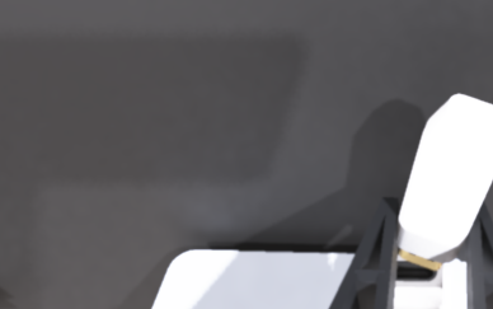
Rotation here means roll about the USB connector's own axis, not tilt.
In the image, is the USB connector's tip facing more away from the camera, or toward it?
away

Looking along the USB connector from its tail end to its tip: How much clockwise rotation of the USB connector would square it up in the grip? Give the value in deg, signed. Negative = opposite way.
-14
